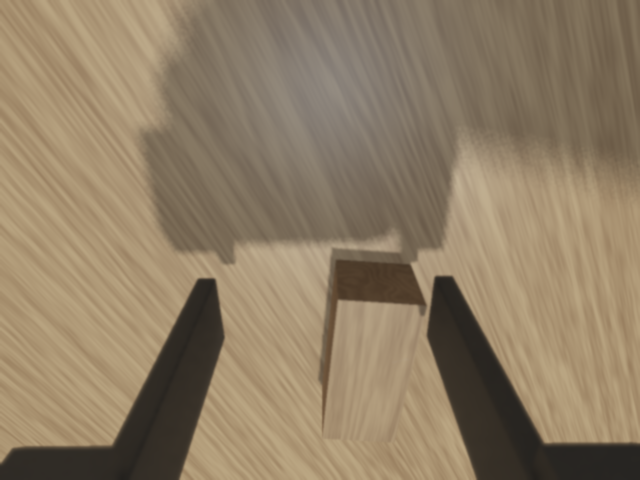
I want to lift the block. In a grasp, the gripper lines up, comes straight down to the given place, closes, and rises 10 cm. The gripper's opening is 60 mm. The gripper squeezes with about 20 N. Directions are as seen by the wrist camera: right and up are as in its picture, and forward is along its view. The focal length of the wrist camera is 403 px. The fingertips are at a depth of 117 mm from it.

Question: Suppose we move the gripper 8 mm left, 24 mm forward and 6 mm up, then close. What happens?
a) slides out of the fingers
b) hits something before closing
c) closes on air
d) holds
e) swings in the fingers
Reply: b

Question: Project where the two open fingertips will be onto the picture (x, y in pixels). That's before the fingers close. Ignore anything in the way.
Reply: [215, 278] and [386, 276]

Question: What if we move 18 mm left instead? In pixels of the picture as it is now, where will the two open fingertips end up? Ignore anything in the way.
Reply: [158, 307] and [365, 305]
